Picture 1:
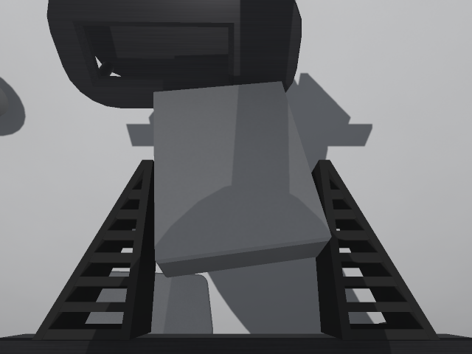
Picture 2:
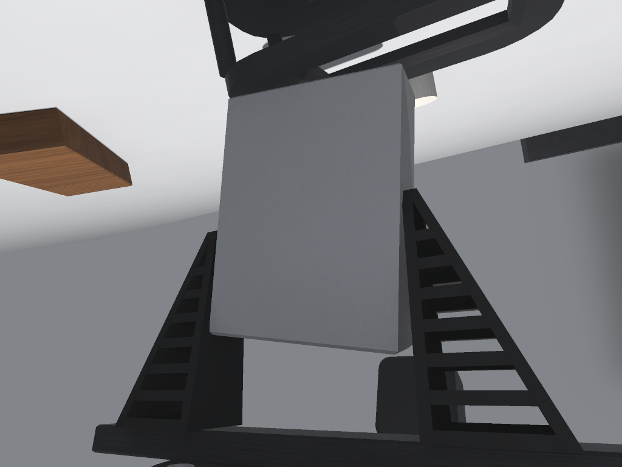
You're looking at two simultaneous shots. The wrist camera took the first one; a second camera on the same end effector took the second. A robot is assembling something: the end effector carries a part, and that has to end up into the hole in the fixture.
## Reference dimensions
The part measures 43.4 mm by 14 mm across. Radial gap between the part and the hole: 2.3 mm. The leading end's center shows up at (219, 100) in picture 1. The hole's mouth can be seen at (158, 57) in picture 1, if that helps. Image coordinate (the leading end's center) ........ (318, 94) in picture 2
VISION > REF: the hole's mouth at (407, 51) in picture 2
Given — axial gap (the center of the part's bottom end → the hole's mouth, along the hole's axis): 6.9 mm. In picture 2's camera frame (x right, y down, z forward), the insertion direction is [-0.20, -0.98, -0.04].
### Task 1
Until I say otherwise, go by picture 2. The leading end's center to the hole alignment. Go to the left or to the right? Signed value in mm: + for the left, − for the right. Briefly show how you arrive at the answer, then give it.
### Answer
Leading end at (318, 94), hole at (407, 51)
Gap along the axis ≈ 6.9 mm
Pushed straight in, it lands at (313, 66)
Its miss has a component of 95.4 px to the left
Scale that way ≈ 4.16 px/mm
Offset = 95.4 / 4.16 = 22.9 mm
Final answer: -22.9
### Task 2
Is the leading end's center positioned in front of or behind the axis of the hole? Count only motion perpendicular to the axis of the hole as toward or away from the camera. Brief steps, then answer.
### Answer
Picture 2: leading end at (318, 94), hole at (407, 51)
Picture 1: leading end at (219, 100), hole at (158, 57)
Let g be the gap along the axis, d the offset away from picture 2's camera, and s the offset to the right in picture 2
s ≈ -23.0 mm
In picture 2 it looks 3.2 mm out along the axis: 0.95 g + 0.32 d + 0.04 s = 3.2
In picture 1 it looks 2.9 mm out along the axis: 0.42 g - 0.86 d + 0.3 s = 2.9
Solving: g = 7.0 mm, d = -8.0 mm
Final answer: In front
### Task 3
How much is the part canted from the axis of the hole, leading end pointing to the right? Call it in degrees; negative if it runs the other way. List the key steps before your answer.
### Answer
Leading end at (318, 94)
50 mm back along its center line: (309, 303)
If it were straight, that would be at (358, 295)
The difference has a component of 41.5 px to the left
At about 4.17 px/mm, that's 41.5 / 4.17 = 10.0 mm
Its rear end leans asin(10.0 / 50) = 12° that way, so its leading end points to the right
Final answer: 12
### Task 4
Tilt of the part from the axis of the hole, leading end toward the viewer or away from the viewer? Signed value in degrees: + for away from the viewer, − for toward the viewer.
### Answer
14
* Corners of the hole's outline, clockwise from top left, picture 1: (80, 27), (228, 29), (228, 83), (96, 81)
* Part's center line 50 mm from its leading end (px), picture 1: (240, 230)
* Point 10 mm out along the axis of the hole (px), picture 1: (153, 69)
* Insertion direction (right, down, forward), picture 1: [0.00, -0.67, 0.74]
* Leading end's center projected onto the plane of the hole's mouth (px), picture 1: (219, 91)
